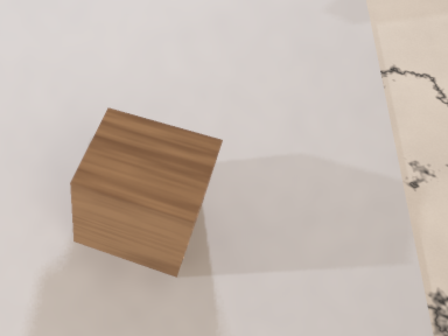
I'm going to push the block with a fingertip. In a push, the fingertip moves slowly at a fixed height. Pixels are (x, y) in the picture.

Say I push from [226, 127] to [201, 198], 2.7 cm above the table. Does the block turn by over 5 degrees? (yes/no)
yes
